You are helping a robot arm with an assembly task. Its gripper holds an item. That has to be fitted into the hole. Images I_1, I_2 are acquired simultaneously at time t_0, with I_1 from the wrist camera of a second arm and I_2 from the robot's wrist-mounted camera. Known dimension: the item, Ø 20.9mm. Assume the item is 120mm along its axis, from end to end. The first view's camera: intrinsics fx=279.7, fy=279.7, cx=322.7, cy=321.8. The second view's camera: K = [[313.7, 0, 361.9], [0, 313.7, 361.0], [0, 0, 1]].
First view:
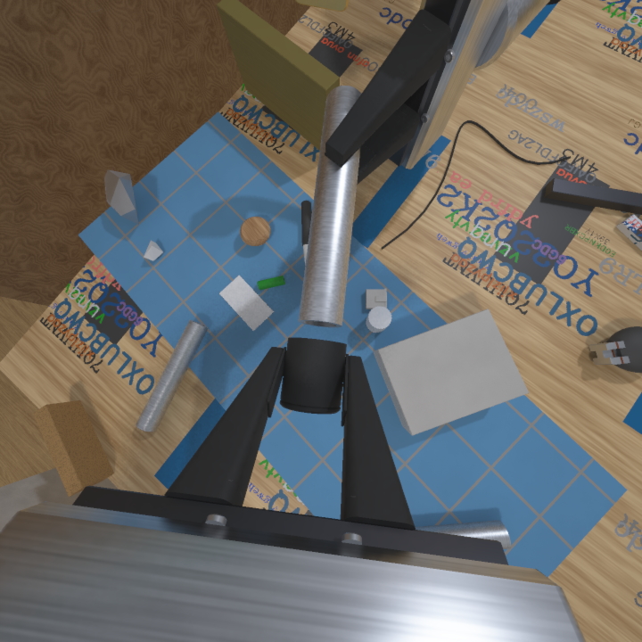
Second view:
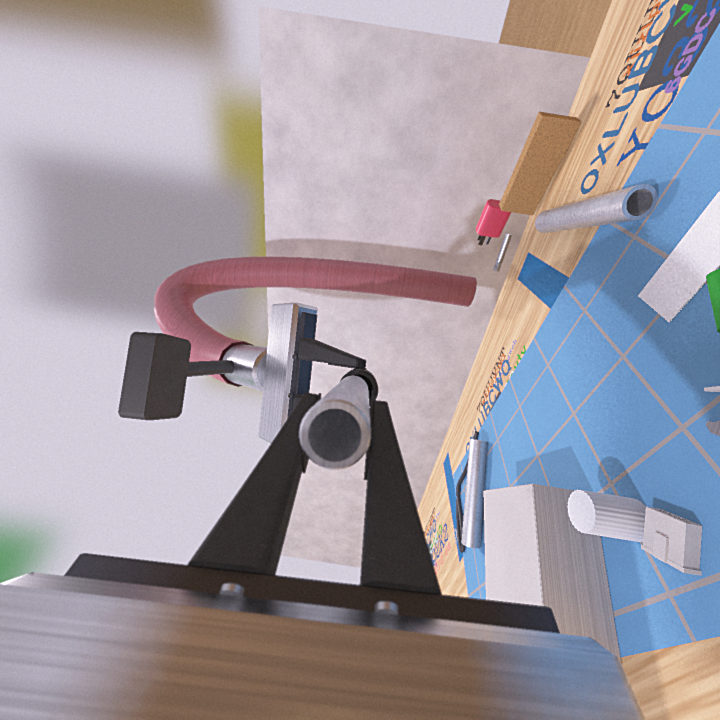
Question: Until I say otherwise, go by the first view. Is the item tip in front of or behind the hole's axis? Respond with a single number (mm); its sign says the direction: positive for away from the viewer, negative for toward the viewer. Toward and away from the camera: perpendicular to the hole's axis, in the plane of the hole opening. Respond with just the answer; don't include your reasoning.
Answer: -3
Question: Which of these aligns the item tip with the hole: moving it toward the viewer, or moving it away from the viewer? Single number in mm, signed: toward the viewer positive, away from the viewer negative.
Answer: -3
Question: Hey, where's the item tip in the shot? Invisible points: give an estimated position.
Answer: (320, 324)
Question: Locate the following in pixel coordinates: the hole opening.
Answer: (317, 341)
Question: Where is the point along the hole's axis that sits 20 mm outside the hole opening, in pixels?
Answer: (322, 301)
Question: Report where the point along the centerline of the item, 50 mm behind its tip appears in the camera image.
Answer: (331, 225)
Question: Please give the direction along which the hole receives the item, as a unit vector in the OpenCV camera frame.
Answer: [-0.11, 0.98, -0.14]
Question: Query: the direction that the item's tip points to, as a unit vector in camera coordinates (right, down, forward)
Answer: [-0.11, 0.98, -0.14]
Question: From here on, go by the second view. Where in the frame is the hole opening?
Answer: (358, 389)
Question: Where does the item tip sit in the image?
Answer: (352, 391)
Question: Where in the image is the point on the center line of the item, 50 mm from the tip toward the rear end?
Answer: (348, 401)
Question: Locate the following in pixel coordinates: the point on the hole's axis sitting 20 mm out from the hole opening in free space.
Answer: (357, 393)
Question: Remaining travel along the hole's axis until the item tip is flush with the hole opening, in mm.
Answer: 8 mm
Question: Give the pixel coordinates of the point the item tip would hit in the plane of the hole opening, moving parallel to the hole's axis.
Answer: (353, 389)
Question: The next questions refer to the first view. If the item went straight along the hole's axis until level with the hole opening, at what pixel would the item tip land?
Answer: (318, 341)
